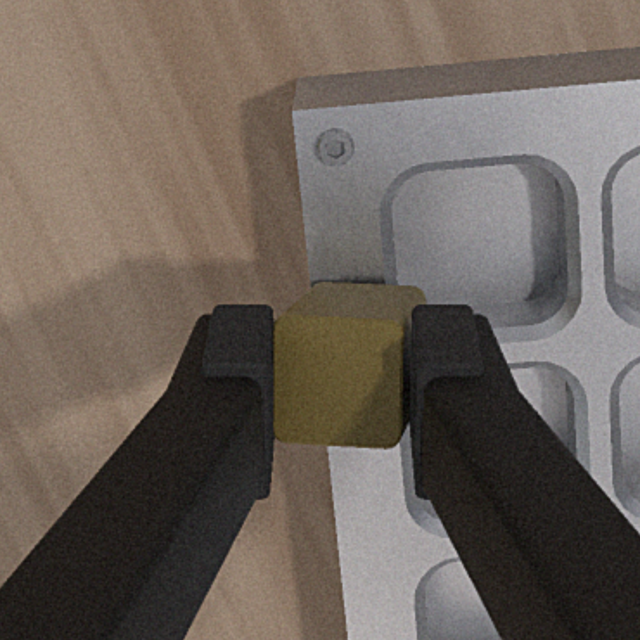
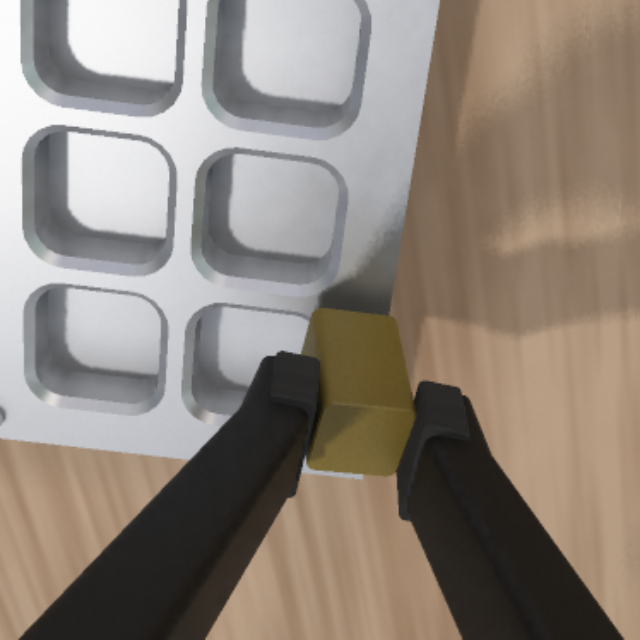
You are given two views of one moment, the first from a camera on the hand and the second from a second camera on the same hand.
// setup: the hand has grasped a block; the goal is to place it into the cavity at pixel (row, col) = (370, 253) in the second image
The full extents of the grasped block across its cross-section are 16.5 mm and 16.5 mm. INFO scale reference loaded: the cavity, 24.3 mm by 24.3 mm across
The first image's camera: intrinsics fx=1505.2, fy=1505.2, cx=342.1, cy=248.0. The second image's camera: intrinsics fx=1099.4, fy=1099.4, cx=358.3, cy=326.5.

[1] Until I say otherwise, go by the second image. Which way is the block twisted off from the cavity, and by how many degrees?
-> Clockwise, 5°

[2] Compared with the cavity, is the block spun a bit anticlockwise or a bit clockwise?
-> clockwise

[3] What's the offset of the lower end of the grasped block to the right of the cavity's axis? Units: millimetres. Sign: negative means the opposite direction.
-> 17.2

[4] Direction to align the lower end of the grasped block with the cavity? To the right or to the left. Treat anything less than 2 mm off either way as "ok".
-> Left

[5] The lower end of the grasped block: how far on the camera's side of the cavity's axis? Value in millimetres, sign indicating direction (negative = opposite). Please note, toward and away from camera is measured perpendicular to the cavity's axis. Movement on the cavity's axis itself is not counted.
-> 10.2

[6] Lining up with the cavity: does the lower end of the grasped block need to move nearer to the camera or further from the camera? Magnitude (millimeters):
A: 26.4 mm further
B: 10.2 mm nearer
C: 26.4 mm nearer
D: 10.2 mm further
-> D

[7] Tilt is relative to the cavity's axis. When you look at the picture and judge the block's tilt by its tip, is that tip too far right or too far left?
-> The tip is too far left.

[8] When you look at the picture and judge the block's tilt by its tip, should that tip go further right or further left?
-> The tip should go further right.

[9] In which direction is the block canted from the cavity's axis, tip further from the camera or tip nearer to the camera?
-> Nearer

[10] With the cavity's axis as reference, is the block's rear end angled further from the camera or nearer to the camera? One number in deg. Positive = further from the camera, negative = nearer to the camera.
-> 11
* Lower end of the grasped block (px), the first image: [367, 341]
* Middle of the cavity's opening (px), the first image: [481, 253]
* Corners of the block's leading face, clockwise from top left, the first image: [310, 281], [426, 286], [423, 401], [308, 395]
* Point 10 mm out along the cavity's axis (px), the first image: [487, 277]
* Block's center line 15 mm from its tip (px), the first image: [350, 363]
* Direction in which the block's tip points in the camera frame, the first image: [0.16, -0.14, 0.98]
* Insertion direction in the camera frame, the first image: [0.01, -0.31, 0.95]
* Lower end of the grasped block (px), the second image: [346, 344]
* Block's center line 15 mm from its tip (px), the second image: [354, 398]
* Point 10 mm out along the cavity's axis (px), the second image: [248, 396]
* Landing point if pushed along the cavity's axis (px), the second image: [347, 334]
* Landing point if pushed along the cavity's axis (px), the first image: [366, 331]

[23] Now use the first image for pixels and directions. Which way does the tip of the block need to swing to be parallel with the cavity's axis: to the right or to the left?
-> Left
